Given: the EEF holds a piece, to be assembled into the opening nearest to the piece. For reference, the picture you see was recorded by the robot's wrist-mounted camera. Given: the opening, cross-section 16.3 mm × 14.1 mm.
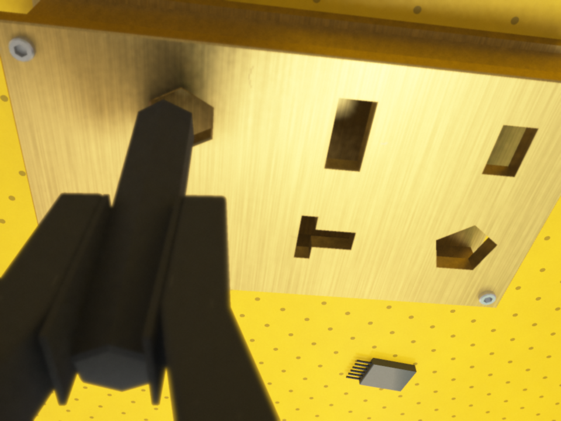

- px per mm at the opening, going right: 4.3
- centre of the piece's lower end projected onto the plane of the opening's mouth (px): (168,118)
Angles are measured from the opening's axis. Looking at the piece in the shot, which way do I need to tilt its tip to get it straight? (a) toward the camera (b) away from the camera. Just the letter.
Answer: b
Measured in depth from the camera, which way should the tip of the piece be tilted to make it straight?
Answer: Away from the camera
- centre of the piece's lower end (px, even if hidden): (167,123)
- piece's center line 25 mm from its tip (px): (151,198)
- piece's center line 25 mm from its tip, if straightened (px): (148,188)
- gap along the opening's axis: 2 mm
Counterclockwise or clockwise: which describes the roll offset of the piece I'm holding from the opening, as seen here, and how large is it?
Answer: Counterclockwise, 4°.
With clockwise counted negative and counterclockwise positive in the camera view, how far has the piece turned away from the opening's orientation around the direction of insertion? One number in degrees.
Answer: +4°
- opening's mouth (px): (181,120)
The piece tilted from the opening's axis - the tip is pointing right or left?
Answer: left
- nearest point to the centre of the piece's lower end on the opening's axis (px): (180,125)
